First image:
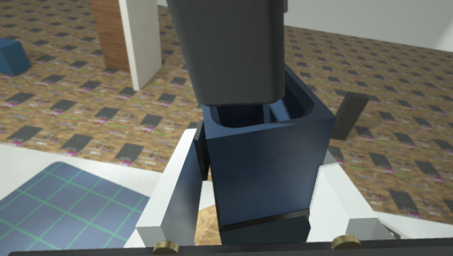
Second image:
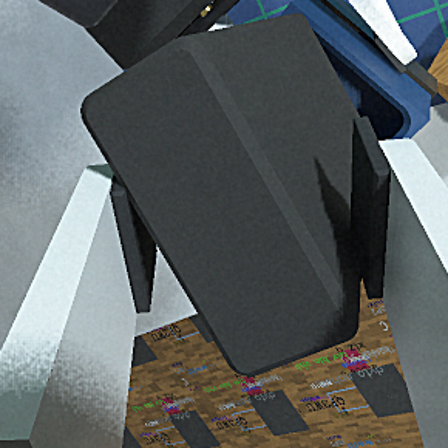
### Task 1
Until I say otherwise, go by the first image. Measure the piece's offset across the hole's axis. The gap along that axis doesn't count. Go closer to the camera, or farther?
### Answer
Farther.

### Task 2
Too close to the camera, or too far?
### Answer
Too close.

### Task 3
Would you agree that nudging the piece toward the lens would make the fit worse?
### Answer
Yes

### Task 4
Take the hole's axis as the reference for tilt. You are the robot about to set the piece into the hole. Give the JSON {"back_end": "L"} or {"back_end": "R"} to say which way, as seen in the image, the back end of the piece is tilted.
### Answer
{"back_end": "L"}

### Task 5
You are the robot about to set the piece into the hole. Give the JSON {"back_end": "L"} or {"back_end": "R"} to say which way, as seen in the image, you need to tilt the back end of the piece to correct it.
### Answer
{"back_end": "R"}

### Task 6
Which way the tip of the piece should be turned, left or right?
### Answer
It should be turned to the left.

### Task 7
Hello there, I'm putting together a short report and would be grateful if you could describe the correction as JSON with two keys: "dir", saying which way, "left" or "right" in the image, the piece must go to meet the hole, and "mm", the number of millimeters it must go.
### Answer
{"dir": "left", "mm": 1}

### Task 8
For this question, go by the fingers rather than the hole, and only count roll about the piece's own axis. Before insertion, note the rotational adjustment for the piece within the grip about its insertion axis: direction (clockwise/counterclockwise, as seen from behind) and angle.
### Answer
Clockwise, 25°

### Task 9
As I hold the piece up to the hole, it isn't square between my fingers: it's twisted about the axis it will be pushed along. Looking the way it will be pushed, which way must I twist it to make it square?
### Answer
Clockwise

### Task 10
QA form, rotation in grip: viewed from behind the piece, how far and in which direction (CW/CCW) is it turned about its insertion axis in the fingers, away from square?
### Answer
25° CCW

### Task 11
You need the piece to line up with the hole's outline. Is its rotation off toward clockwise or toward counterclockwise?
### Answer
It's off toward clockwise.

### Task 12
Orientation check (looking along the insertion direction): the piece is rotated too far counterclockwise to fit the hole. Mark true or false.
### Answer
False

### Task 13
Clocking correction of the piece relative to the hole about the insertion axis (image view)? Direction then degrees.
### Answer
CCW 20 deg
